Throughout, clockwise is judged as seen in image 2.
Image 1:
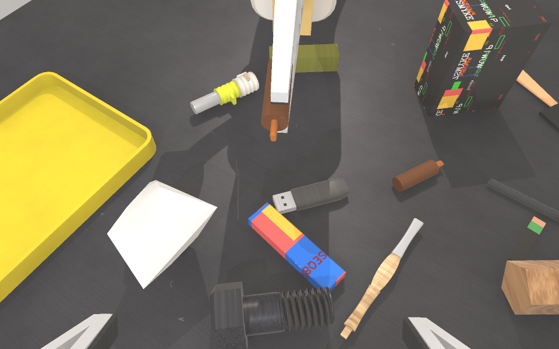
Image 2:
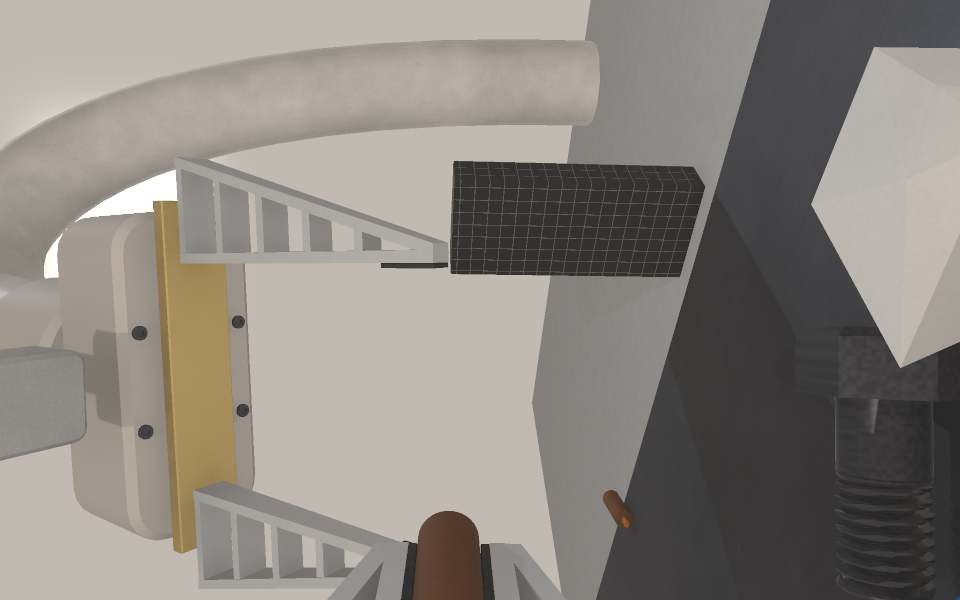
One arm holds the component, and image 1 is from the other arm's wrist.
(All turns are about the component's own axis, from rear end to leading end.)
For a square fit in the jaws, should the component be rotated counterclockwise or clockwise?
Counterclockwise
